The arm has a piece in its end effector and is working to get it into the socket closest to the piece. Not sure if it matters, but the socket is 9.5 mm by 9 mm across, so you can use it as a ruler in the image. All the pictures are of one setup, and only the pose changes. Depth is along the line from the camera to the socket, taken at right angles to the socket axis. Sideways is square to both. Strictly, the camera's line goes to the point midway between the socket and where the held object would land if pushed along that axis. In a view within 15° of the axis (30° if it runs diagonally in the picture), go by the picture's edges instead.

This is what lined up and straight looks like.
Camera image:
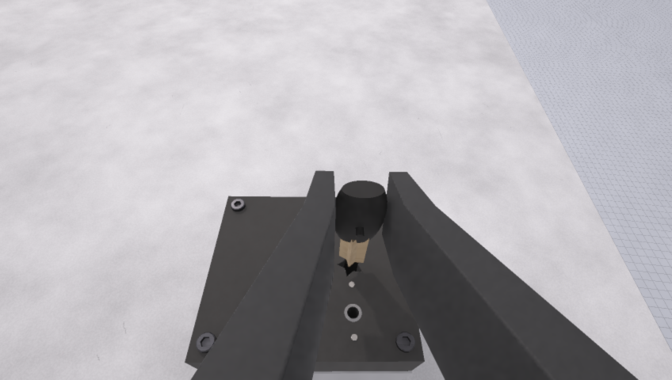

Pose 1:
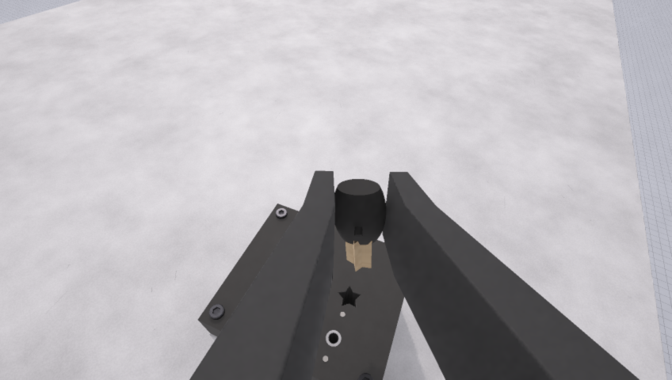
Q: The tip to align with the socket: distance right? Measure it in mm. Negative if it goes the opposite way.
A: -1
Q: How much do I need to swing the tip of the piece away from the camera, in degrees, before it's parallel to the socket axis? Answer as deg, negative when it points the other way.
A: 1
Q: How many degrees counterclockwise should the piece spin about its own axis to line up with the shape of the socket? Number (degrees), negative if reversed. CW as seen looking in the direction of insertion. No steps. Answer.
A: -17
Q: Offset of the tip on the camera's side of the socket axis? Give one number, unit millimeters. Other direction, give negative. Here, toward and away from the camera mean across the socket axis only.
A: -2
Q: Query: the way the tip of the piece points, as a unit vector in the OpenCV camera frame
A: [0.08, 0.68, 0.73]

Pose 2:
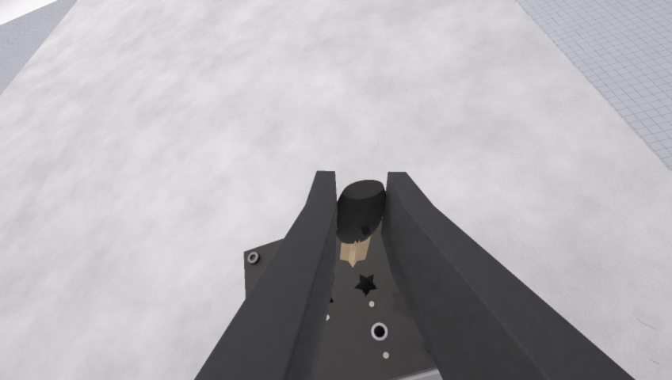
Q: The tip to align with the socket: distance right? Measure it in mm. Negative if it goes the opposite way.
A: 1
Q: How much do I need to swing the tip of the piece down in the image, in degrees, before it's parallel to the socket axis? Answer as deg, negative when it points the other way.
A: -6
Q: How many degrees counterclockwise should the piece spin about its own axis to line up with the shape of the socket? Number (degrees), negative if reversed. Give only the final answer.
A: -7
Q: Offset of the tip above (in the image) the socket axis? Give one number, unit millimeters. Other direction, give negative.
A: 6
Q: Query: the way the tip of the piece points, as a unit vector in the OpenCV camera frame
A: [-0.03, 0.62, 0.78]

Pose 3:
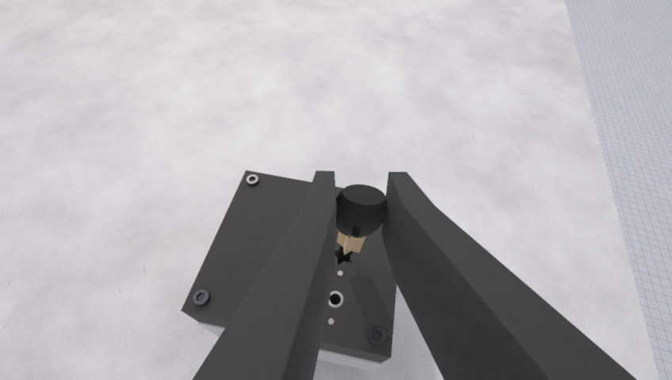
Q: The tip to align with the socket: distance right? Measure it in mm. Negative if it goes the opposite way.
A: -1
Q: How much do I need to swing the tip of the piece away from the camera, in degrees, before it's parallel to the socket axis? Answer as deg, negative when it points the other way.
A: -5
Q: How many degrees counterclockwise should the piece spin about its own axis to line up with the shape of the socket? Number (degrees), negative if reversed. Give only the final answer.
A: -3
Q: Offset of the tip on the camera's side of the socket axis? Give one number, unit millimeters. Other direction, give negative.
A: 0
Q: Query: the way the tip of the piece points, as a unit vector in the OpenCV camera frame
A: [-0.05, 0.49, 0.87]

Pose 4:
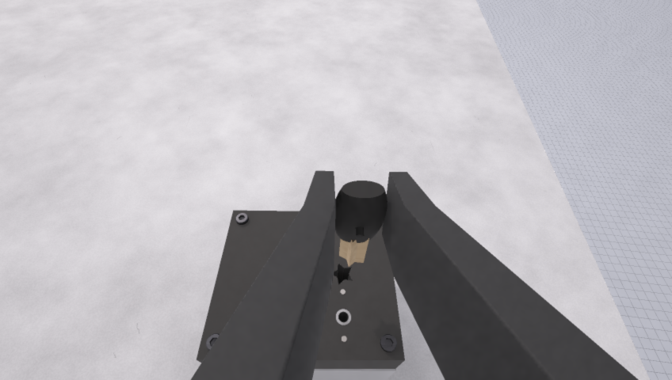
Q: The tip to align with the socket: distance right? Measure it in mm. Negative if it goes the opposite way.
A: -3
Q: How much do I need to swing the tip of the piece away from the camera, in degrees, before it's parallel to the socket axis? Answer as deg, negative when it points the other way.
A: 0
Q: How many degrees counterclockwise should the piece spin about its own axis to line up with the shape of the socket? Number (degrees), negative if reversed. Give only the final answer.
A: 0
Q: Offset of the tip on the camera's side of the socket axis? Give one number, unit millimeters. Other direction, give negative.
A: 3
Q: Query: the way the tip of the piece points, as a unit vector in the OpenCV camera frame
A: [-0.03, 0.62, 0.78]

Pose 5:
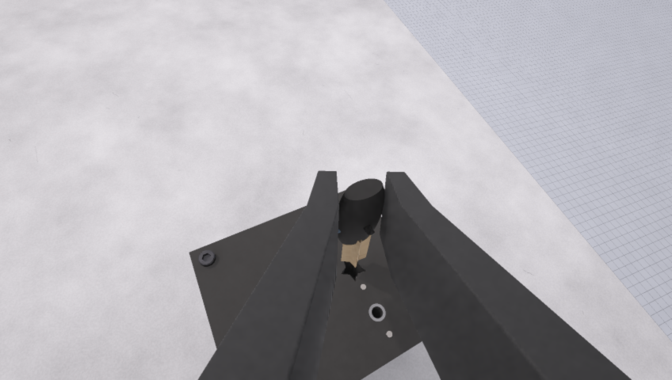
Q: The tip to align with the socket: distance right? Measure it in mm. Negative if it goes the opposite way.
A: 2
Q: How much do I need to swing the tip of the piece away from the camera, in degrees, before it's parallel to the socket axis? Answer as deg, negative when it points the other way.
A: 5
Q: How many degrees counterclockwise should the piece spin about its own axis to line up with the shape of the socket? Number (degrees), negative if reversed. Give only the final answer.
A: 0
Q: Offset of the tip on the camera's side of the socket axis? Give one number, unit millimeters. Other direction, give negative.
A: -1
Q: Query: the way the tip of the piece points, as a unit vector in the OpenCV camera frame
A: [-0.03, 0.62, 0.78]

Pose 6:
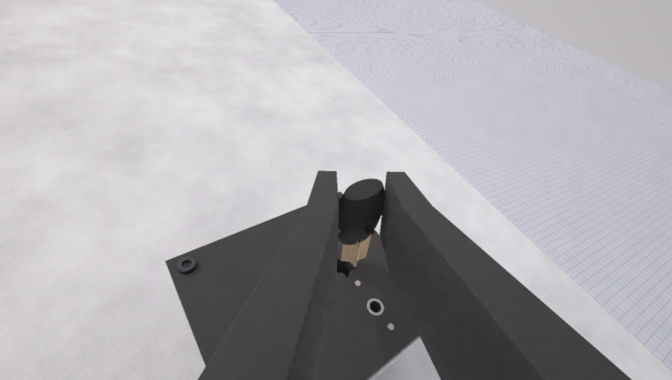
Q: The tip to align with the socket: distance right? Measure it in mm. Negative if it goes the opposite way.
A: -1
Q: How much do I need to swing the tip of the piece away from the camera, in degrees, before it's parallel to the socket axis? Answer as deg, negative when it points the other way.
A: -9
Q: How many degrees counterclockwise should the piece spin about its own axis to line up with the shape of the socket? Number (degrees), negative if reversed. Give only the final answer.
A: 7
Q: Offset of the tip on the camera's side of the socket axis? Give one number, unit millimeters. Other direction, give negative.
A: -2
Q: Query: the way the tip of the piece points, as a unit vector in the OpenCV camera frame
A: [-0.03, 0.62, 0.78]

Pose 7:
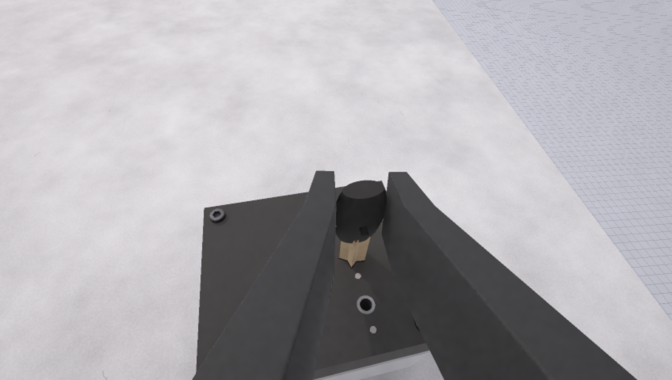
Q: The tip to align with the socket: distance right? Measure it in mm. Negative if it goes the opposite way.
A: 0
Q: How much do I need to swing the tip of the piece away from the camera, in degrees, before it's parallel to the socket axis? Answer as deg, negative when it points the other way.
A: 0
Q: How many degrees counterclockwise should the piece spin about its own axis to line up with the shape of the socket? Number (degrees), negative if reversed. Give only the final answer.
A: 0
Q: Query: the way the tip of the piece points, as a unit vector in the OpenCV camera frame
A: [-0.03, 0.62, 0.78]
